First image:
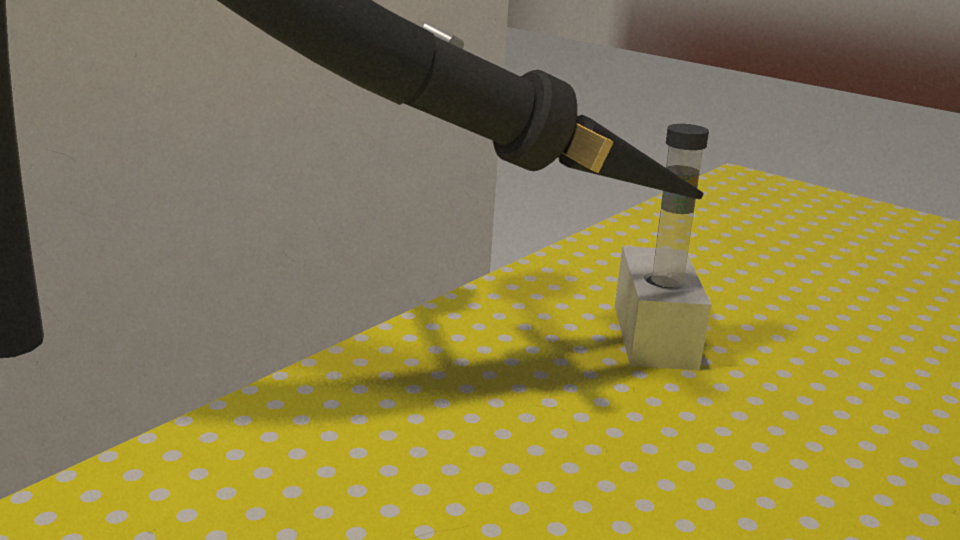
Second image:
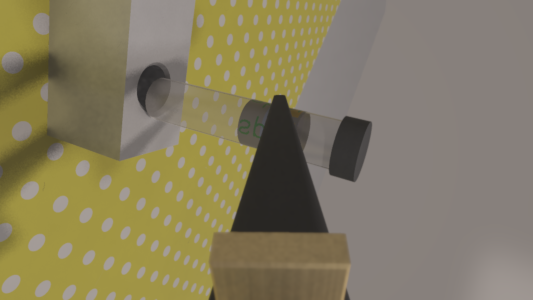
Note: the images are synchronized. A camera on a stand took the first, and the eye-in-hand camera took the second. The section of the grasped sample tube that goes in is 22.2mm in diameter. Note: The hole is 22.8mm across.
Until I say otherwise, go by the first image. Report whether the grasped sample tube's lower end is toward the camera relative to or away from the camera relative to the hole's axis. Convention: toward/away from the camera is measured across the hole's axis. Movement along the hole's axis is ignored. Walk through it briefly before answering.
The first image: leading end at (667, 281), hole at (662, 279)
The second image: leading end at (158, 98), hole at (154, 87)
Let g be the gap along the axis, d the offset away from the first image's camera, and s the offset to the right in the first image
s ≈ 3.5 mm
In the first image it looks -0.7 mm out along the axis: 0.92 g + 0.4 d = -0.7
In the second image it looks 4.9 mm across the axis (down is positive): -1.0 d + 0.02 s = 4.9
Solving: g = 1.3 mm, d = -4.8 mm
Answer: toward

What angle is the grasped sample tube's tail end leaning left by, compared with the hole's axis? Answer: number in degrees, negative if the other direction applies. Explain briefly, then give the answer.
Leading end at (667, 281)
50 mm back along its center line: (676, 214)
If it were straight, that would be at (677, 214)
The difference has a component of 1.3 px left
At about 1.51 px/mm, that's 1.3 / 1.51 = 0.9 mm
Its tail end leans asin(0.9 / 50) = 1° that way, so its leading end points right
Answer: 1

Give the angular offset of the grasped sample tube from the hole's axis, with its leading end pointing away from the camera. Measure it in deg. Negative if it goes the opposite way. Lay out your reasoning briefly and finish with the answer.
Leading end at (667, 281)
50 mm back along its center line: (676, 214)
If it were straight, that would be at (677, 214)
The difference has a component of 0.2 px away from the camera
At about 0.49 px/mm, that's 0.2 / 0.49 = 0.4 mm
Its tail end leans asin(0.4 / 50) = 0° that way
Answer: 0

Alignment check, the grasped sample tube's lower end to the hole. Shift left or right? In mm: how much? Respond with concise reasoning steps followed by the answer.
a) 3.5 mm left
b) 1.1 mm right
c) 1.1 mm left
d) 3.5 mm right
Leading end at (667, 281), hole at (662, 279)
Gap along the axis ≈ 1.3 mm
Pushed straight in, it lands at (667, 283)
Its miss has a component of 5.1 px right
Scale that way ≈ 1.46 px/mm
Offset = 5.1 / 1.46 = 3.5 mm
Answer: a

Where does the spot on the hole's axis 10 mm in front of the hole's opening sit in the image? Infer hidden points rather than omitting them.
(664, 266)

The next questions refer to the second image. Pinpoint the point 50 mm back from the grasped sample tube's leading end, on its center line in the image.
(241, 120)

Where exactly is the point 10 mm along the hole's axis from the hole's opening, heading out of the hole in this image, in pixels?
(170, 92)

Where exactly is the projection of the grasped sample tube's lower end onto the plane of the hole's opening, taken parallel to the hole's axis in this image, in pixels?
(156, 97)

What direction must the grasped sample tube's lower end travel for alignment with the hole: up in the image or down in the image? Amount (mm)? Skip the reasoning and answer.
up, 4.8 mm

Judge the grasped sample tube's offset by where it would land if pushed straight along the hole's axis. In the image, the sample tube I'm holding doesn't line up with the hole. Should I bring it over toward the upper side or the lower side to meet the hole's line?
upper

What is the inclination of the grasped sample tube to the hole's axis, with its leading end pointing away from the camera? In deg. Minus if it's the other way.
1
